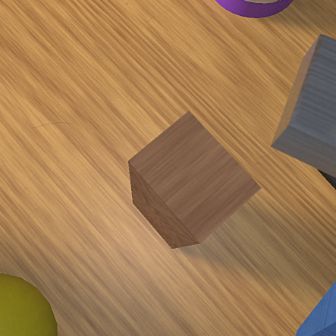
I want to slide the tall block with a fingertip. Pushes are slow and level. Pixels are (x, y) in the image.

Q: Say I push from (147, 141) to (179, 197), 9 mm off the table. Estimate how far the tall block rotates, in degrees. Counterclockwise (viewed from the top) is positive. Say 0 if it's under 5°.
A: -32
